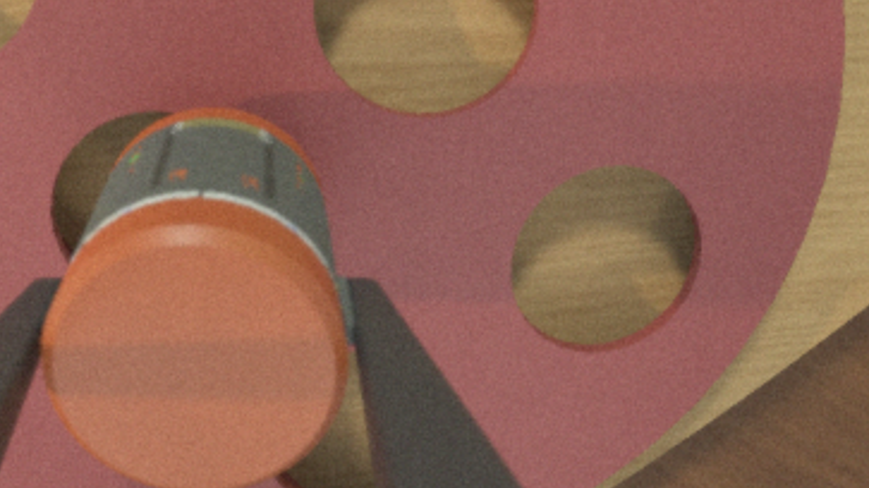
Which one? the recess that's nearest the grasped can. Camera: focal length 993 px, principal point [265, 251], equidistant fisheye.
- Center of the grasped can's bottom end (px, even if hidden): [214, 211]
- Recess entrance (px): [156, 216]
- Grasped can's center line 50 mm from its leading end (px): [199, 324]
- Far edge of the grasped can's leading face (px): [195, 299]
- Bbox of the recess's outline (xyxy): [51, 111, 265, 313]
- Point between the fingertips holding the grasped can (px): [204, 286]
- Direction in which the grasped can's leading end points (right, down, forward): [0.00, -0.39, 0.92]
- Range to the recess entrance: 20.8 cm
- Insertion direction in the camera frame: [0.00, -0.39, 0.92]
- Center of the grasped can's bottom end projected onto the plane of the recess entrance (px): [216, 200]

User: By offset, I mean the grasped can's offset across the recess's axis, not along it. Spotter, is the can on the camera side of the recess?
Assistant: Yes

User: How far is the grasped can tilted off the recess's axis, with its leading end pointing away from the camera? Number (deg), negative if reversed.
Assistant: 0.0
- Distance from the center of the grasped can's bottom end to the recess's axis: 12.9 mm
